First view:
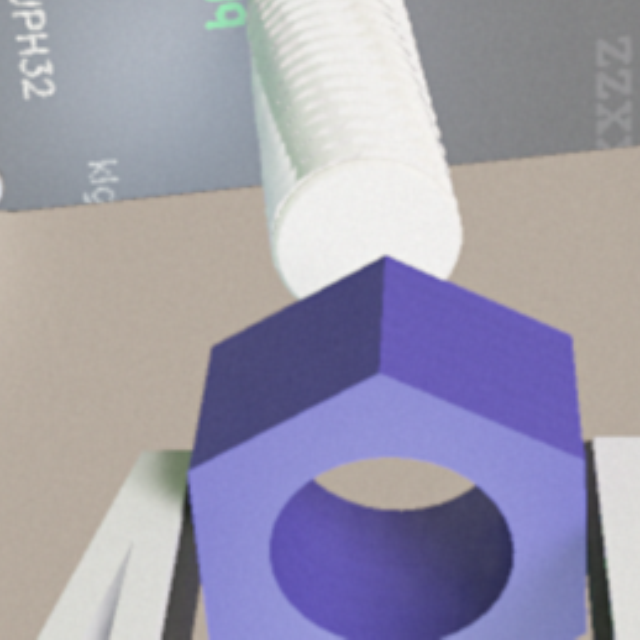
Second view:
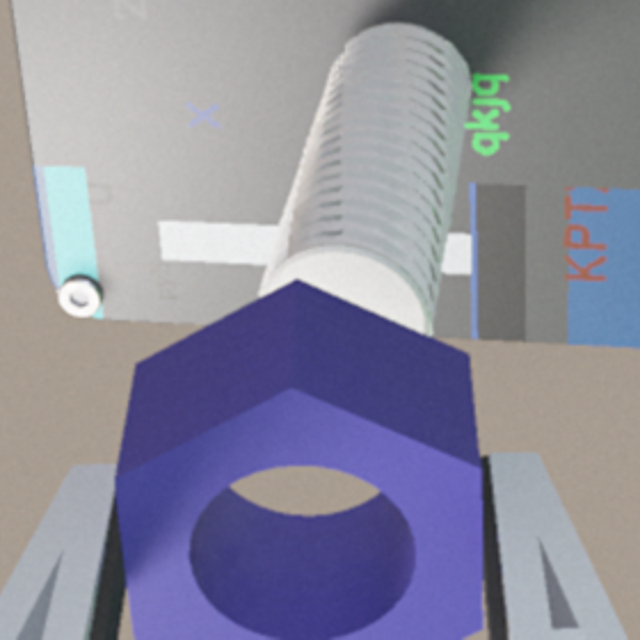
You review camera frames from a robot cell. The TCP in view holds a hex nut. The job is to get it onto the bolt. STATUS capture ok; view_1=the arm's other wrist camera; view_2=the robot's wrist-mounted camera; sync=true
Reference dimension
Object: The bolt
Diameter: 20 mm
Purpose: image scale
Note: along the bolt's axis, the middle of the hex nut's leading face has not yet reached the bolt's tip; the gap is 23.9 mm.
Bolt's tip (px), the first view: (367, 244)
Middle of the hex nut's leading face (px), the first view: (396, 422)
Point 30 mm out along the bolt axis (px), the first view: (403, 432)
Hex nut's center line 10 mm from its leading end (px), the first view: (393, 497)
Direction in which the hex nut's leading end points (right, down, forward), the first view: [0.01, -0.43, 0.90]
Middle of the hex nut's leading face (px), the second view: (307, 434)
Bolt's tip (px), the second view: (343, 321)
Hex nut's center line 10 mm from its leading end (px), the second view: (304, 503)
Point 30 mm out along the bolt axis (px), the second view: (298, 505)
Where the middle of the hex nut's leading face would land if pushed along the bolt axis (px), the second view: (342, 293)
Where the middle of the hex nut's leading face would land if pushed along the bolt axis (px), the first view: (369, 275)
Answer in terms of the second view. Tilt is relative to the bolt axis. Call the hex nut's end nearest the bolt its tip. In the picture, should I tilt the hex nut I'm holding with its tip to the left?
No
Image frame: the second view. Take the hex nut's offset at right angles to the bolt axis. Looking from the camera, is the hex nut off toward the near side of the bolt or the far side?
Near side
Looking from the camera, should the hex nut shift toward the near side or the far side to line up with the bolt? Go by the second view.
Far side
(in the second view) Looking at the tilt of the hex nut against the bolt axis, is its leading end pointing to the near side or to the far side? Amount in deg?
Far side, 2 degrees
